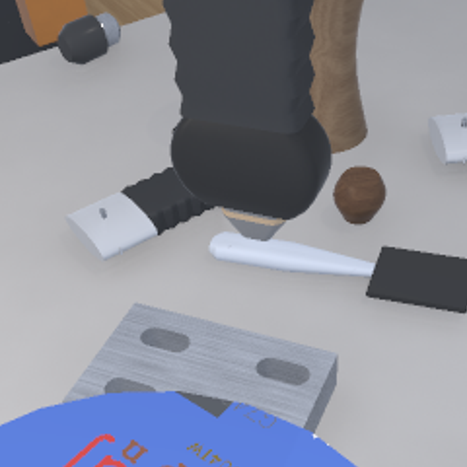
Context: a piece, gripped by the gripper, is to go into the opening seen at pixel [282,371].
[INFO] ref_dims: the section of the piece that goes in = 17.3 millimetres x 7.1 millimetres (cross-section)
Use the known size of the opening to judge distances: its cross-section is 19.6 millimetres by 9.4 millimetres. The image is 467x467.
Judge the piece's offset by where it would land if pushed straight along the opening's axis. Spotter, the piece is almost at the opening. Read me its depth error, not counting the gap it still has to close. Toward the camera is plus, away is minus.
+11.4 mm
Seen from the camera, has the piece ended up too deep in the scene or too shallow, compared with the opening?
Too shallow
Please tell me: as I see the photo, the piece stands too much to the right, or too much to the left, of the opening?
Too much to the left
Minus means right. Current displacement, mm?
5.2 mm
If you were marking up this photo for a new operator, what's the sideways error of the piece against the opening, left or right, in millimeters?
Left, 5.2 mm
